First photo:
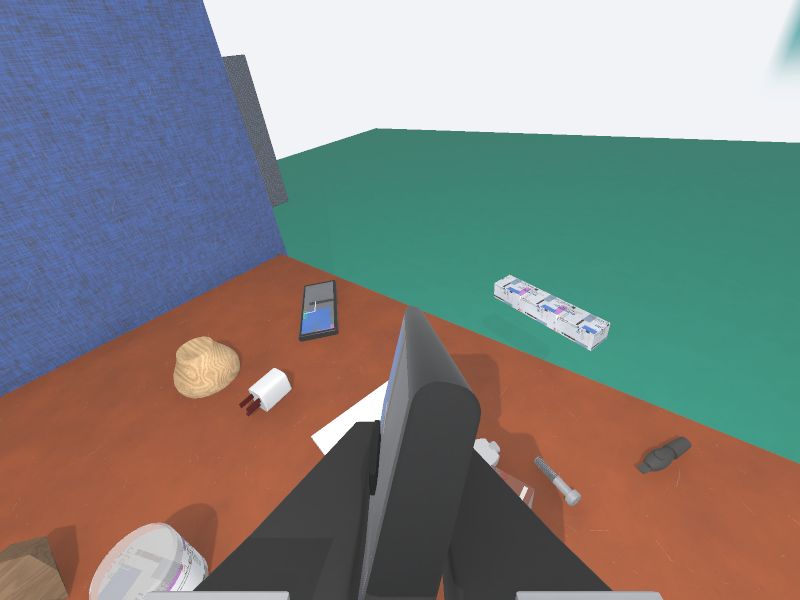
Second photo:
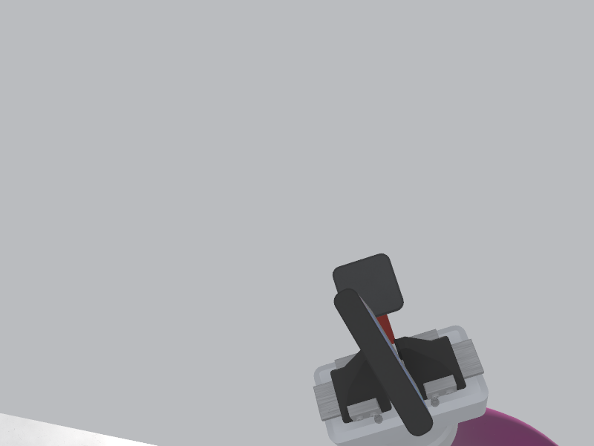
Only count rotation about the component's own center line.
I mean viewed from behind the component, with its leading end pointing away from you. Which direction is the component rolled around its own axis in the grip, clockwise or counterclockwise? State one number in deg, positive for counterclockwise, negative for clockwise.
-13

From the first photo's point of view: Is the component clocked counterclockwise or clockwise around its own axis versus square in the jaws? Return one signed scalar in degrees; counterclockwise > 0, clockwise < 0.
-13

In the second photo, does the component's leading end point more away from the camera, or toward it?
Toward

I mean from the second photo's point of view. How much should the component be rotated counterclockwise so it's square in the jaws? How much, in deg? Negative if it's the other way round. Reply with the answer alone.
-13
